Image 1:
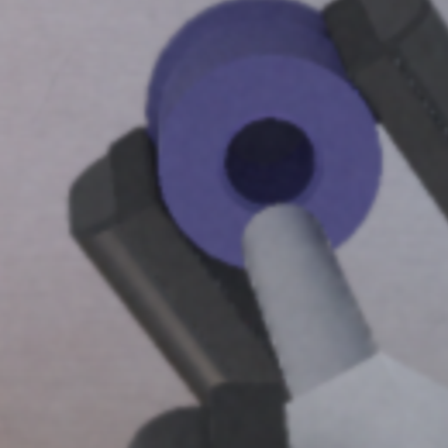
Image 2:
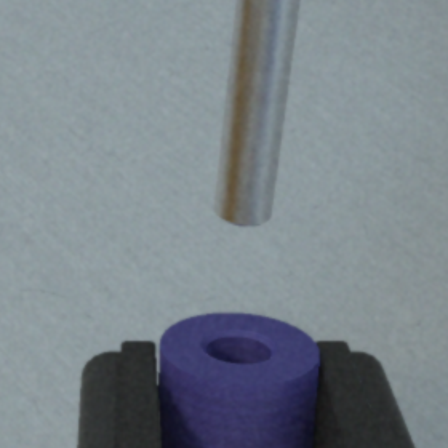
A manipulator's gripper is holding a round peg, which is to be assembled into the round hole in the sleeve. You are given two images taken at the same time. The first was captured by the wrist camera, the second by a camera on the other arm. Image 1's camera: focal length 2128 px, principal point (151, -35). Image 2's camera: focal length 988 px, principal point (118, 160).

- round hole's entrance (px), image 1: (270, 164)
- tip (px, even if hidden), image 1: (282, 242)
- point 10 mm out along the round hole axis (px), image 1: (275, 193)
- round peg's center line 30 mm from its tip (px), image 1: (342, 388)
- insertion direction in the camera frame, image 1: [0.00, -0.20, 0.98]
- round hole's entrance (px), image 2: (238, 346)
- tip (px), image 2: (242, 215)
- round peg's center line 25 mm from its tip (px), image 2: (263, 39)
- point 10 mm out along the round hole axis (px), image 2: (242, 281)
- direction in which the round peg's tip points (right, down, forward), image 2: [-0.06, 0.92, 0.38]
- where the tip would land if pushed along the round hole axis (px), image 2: (235, 349)
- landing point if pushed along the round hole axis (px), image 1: (271, 177)
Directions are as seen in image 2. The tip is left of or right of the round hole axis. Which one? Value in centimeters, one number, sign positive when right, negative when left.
0.0
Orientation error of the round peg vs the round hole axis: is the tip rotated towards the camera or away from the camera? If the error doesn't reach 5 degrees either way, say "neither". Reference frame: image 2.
away
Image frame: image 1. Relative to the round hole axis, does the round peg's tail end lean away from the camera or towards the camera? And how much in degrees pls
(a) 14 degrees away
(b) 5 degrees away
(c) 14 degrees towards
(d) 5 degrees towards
b
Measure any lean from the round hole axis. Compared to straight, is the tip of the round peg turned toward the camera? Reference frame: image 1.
Yes
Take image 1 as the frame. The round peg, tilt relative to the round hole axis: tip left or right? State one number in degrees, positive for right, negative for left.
-5
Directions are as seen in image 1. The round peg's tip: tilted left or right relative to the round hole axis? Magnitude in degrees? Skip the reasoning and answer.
left, 5 degrees
